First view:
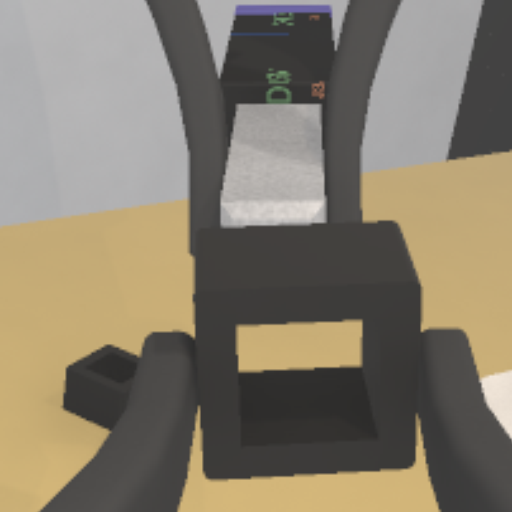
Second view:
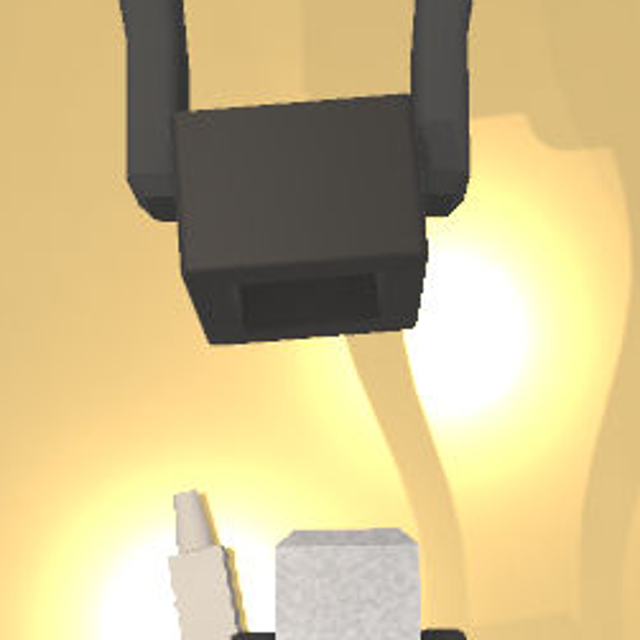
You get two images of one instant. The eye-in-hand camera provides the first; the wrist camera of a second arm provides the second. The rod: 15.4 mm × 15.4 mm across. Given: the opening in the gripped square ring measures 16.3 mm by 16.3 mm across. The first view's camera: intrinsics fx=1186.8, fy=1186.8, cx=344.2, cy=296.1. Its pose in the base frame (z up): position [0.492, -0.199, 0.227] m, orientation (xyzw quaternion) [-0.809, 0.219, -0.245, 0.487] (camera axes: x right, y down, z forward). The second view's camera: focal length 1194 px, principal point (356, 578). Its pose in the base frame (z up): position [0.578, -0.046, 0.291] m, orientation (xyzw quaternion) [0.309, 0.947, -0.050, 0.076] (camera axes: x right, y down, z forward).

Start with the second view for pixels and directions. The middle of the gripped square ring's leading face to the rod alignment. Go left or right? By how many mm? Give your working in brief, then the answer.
Leading end at (309, 304), rod at (346, 533)
Gap along the axis ≈ 25.5 mm
Pushed straight on, it lands at (312, 531)
Its miss has a component of 34.6 px left
Scale that way ≈ 8.96 px/mm
Offset = 34.6 / 8.96 = 3.9 mm
=> right, 3.9 mm

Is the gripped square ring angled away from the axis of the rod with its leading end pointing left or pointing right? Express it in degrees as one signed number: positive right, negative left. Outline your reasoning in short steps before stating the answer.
Leading end at (309, 304)
10 mm back along its center line: (302, 218)
If it were straight, that would be at (308, 216)
The difference has a component of 6.4 px left
At about 8.9 px/mm, that's 6.4 / 8.9 = 0.7 mm
Its back end leans asin(0.7 / 10) = 4° that way, so its leading end points right
=> +4

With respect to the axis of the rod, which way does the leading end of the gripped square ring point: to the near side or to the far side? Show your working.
Leading end at (309, 304)
10 mm back along its center line: (302, 218)
If it were straight, that would be at (308, 216)
The difference has a component of 1.6 px to the far side
At about 3.17 px/mm, that's 1.6 / 3.17 = 0.5 mm
Its back end leans asin(0.5 / 10) = 3° that way, so its leading end points to the near side
=> near side

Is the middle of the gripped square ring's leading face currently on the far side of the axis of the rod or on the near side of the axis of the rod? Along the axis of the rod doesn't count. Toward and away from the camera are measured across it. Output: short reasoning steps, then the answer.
The second view: leading end at (309, 304), rod at (346, 533)
The first view: leading end at (299, 314), rod at (273, 255)
Let g be the gap along the axis, d the offset away from the second view's camera, and s the offset to the right in the second view
s ≈ -3.9 mm
In the second view it looks 25.6 mm out along the axis: 1.0 g - 0.09 d = 25.6
In the first view it looks 7.3 mm out along the axis: 0.39 g + 0.92 d + 0.08 s = 7.3
Solving: g = 25.4 mm, d = -2.5 mm
=> near side

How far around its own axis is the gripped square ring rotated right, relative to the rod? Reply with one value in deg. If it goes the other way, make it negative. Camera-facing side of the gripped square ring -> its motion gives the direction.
0
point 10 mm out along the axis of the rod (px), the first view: (272, 283)
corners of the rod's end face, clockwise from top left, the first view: (233, 219), (311, 219), (312, 290), (236, 290)
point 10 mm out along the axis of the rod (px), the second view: (345, 445)
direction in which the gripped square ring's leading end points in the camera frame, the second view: [0.09, 0.99, -0.10]
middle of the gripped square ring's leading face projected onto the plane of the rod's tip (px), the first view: (299, 239)
